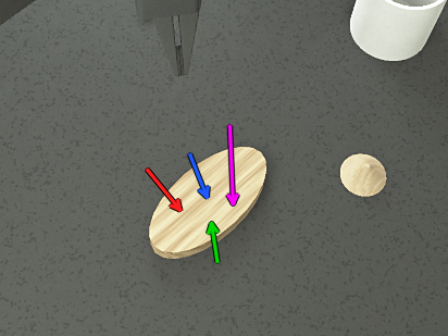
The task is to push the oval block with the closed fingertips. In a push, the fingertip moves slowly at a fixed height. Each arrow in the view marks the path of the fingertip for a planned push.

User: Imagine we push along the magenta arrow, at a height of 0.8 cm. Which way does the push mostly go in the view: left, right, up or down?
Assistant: down

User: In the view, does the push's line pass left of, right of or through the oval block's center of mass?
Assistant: Right of it

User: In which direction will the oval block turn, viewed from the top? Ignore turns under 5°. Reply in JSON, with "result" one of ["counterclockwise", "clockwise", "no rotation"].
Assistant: {"result": "clockwise"}
